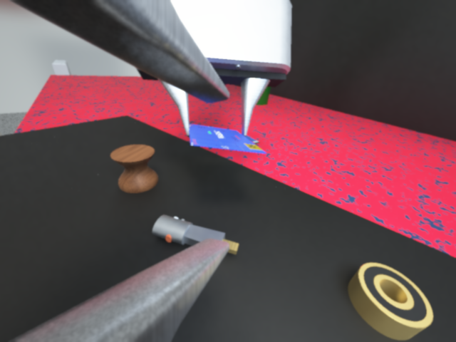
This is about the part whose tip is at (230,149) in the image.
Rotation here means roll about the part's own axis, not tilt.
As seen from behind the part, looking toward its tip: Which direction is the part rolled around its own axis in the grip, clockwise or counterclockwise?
Counterclockwise
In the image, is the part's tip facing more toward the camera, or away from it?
Toward
